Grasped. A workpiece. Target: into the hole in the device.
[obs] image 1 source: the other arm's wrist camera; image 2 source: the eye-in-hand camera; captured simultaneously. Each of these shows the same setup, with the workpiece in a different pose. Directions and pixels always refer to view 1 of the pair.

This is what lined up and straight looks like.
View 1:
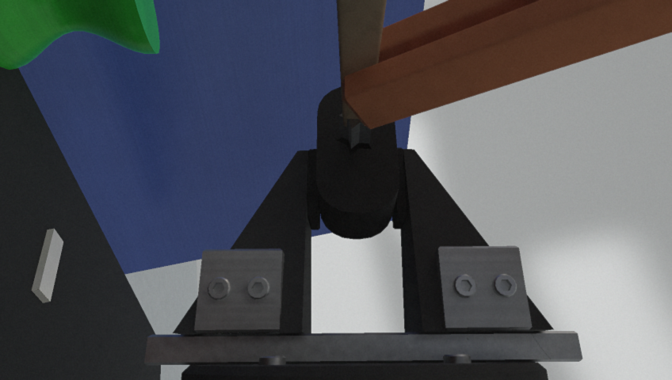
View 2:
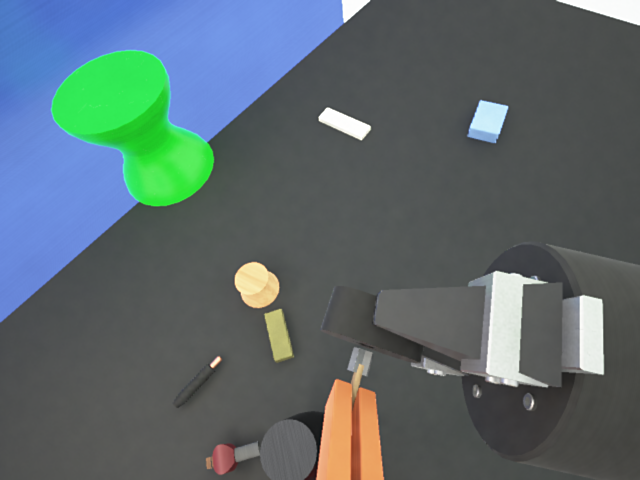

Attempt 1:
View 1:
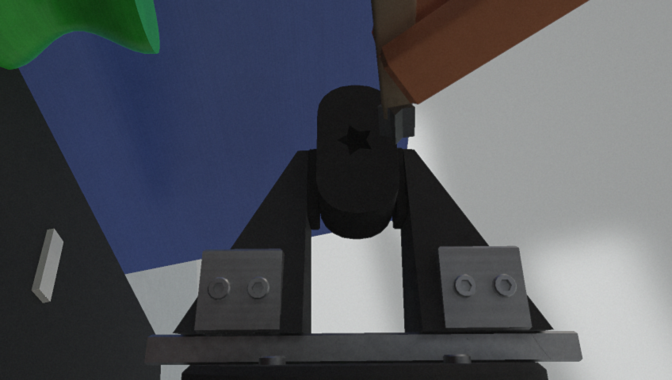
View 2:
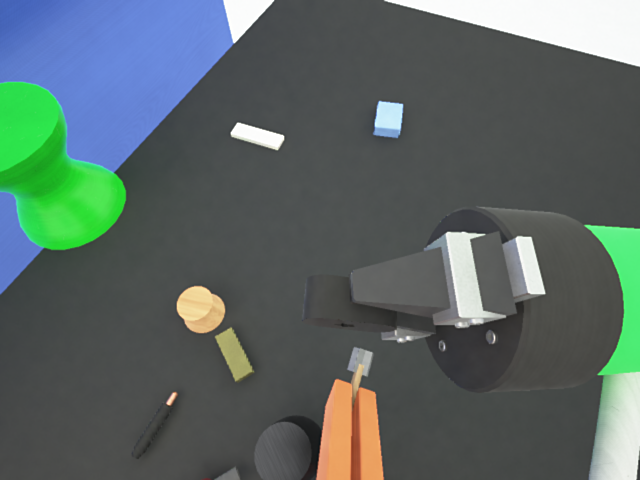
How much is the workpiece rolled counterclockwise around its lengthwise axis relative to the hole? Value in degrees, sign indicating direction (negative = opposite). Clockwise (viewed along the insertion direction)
7.5
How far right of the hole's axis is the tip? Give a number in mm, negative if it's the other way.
9.3
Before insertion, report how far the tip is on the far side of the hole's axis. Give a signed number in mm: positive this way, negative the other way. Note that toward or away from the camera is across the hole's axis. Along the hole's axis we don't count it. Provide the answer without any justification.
-3.3
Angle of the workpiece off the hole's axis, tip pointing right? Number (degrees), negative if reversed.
8.2

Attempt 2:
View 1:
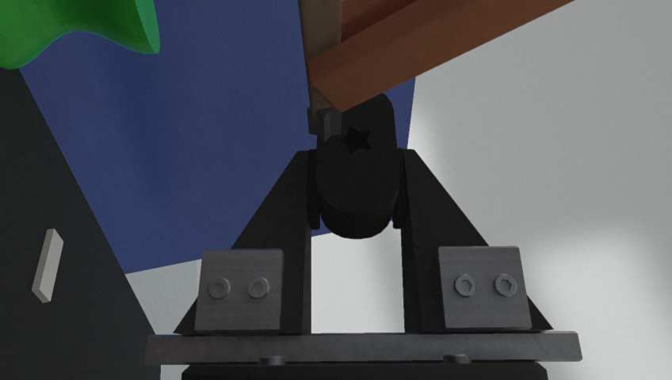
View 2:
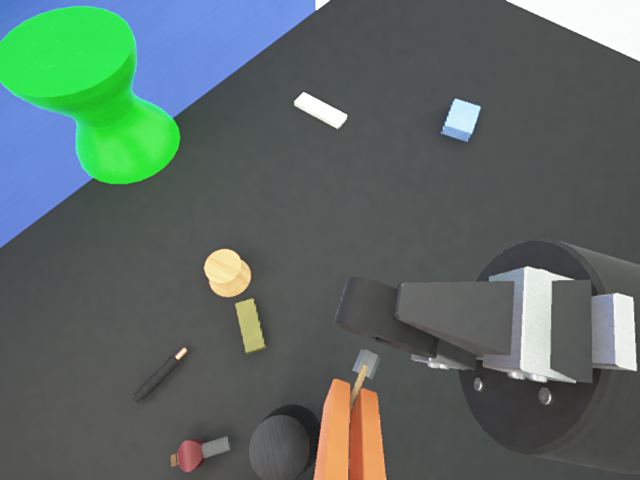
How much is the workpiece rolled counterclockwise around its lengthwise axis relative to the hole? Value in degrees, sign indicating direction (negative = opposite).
16.7
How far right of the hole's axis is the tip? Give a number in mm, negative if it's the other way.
-7.1
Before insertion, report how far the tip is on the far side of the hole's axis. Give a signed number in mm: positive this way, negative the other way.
-0.4
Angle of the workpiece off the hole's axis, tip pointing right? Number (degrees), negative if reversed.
-0.5

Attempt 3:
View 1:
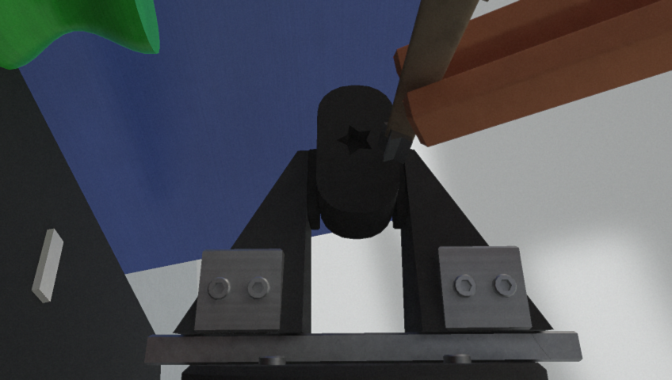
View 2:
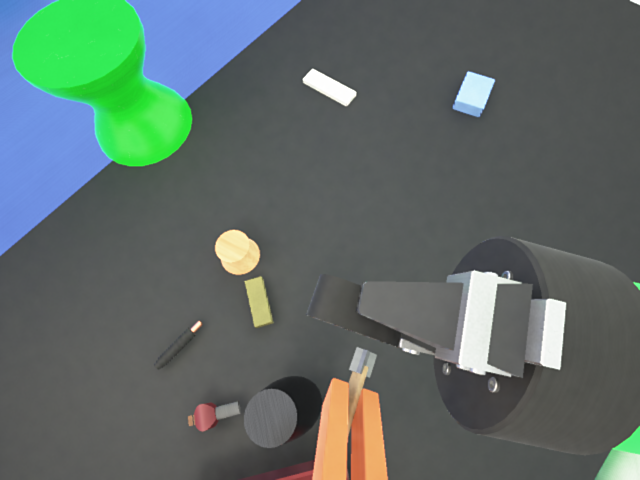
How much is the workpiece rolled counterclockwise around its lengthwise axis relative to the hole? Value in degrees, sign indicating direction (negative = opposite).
-22.6
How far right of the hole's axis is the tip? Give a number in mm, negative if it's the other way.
8.9
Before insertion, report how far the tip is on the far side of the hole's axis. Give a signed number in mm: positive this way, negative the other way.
-5.5
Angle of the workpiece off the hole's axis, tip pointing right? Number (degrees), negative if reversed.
-6.3
